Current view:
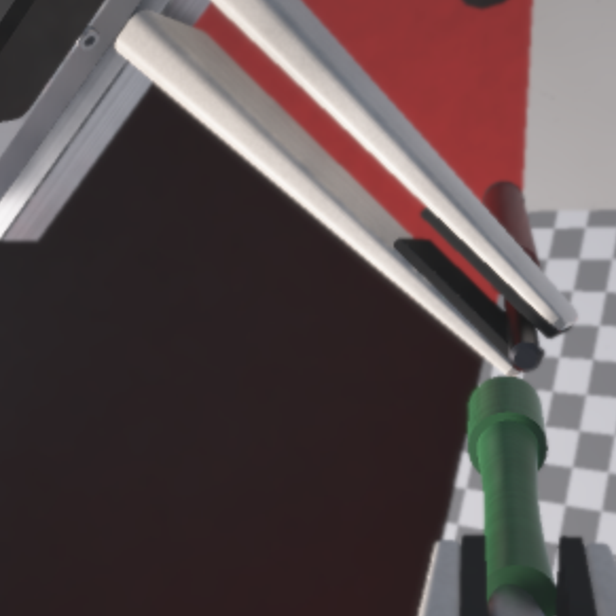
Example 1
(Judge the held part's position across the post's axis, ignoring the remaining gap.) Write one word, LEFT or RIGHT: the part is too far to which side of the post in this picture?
LEFT
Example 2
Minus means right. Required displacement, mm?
-4.0 mm
